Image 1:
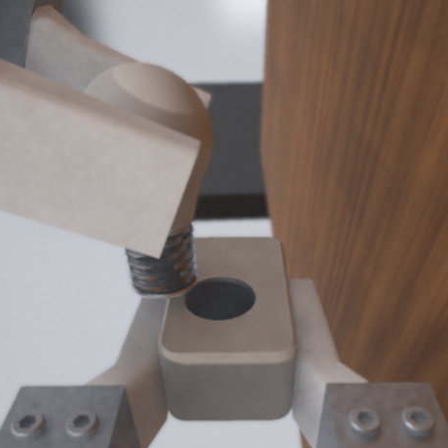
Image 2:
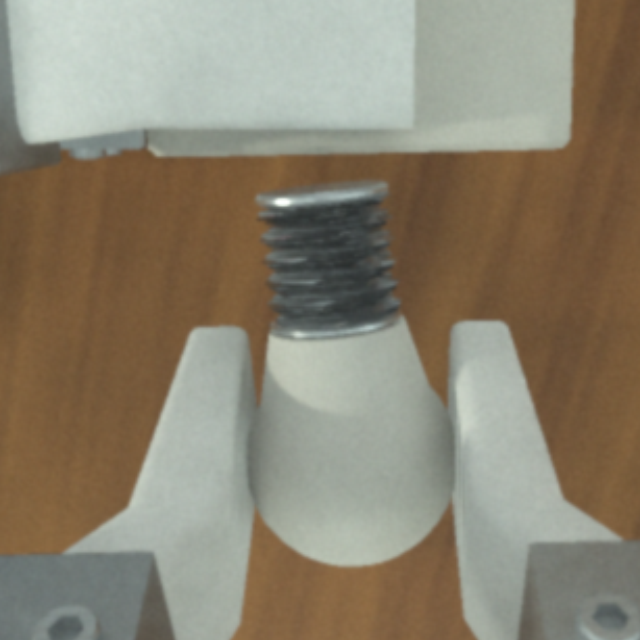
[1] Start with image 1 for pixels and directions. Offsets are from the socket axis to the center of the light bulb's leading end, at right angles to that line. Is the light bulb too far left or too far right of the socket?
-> left
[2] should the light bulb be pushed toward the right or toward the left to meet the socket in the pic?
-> toward the right
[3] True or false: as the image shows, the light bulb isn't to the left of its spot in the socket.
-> False
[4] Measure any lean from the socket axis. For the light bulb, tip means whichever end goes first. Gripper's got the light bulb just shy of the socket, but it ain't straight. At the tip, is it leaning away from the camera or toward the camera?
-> Toward
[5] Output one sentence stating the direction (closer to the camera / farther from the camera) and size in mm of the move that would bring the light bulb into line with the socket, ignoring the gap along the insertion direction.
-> Move it 2.3 mm closer to the camera.
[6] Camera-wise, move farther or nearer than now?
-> Nearer
